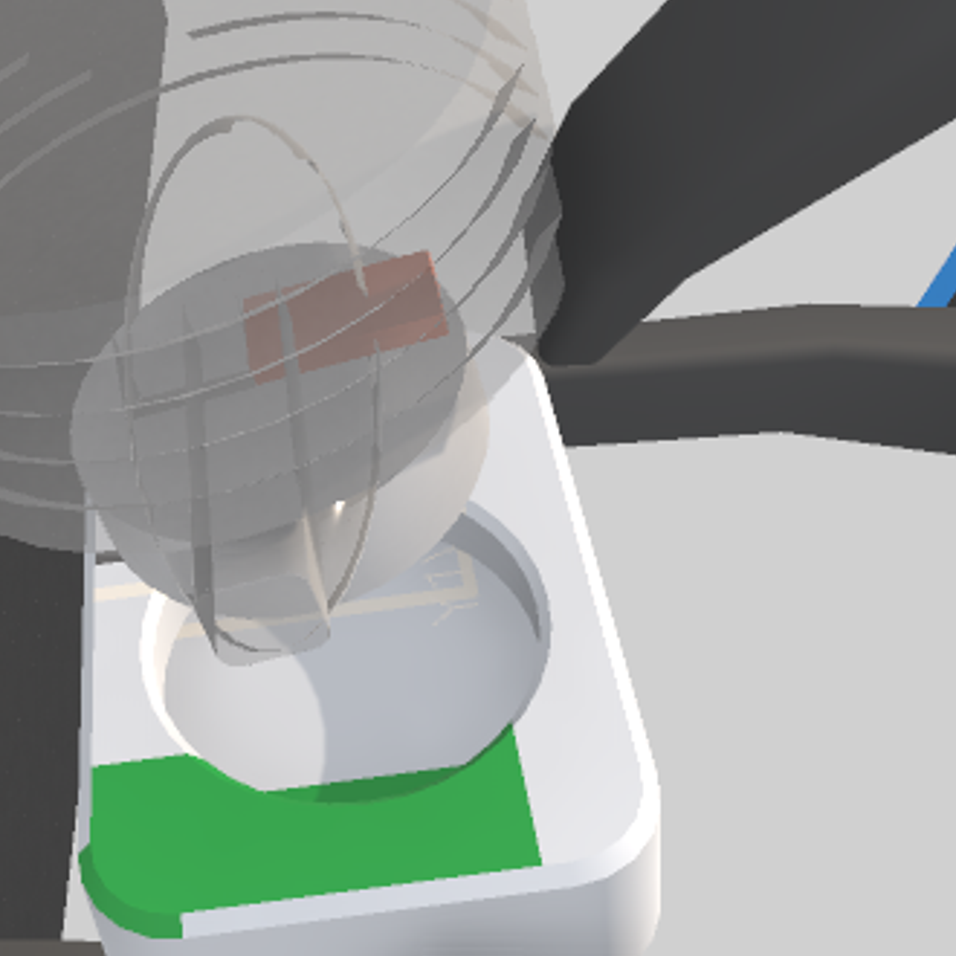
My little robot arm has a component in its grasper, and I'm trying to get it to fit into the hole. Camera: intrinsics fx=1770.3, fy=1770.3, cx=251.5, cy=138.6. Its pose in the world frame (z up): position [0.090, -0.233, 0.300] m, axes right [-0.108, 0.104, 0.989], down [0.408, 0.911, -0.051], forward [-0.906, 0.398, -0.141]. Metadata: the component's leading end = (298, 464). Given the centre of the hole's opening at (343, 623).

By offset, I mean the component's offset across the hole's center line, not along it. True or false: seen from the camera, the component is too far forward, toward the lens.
True

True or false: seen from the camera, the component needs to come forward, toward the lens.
False

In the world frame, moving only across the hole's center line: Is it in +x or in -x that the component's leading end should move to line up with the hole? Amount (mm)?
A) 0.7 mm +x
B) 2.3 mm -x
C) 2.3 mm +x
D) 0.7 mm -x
B

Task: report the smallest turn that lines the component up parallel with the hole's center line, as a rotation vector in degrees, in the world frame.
[-9, -2, -1]

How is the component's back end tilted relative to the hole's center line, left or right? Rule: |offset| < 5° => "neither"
Left

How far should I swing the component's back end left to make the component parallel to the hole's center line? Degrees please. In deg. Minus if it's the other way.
-9

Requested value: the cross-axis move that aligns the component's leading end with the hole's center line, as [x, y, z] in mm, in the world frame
[-2.3, -0.5, 1.1]

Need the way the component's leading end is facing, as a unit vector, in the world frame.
[-0.22, 0.96, 0.16]

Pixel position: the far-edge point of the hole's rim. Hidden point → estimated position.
(319, 483)

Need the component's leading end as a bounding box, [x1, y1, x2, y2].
[121, 331, 483, 618]

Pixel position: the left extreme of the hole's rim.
(151, 655)

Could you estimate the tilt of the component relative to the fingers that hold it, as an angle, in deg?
36°

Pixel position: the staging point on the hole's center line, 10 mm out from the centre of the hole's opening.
(330, 547)

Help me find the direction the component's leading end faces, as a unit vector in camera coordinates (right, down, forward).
[0.29, 0.78, 0.56]

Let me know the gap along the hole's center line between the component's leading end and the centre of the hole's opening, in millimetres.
22.6 mm

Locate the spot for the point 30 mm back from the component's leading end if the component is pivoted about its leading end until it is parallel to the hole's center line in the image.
(247, 164)

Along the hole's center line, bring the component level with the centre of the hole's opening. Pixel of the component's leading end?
(329, 646)
